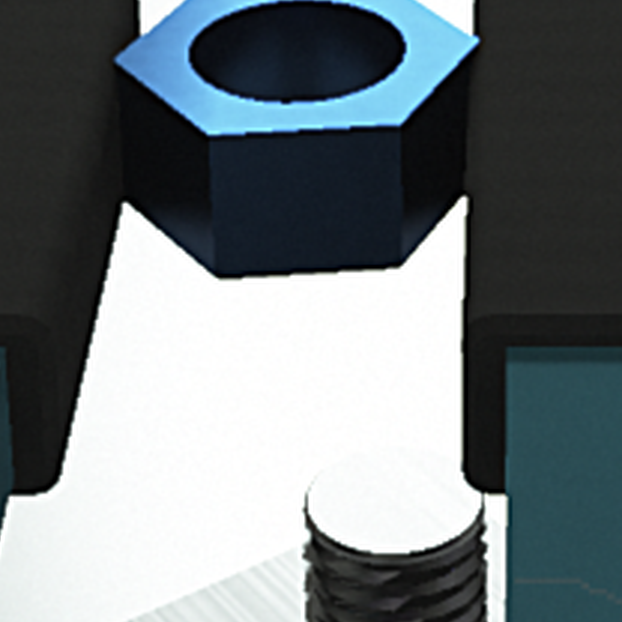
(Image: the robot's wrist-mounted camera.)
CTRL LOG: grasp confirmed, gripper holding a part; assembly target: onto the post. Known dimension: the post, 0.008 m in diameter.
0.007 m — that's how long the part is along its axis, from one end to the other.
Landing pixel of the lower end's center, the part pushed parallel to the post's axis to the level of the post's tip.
[309, 448]
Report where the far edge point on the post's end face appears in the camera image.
[392, 442]
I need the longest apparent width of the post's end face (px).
183
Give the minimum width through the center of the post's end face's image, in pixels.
112
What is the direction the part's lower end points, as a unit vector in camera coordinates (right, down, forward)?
[0.00, 0.94, 0.35]
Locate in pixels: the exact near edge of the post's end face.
[397, 555]
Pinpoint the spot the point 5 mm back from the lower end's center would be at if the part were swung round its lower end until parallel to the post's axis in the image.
[298, 88]
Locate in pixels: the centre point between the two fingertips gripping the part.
[308, 50]
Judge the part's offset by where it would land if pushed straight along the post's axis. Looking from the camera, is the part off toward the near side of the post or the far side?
Far side
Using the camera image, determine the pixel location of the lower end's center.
[302, 195]
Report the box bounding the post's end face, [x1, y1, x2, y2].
[303, 442, 486, 555]
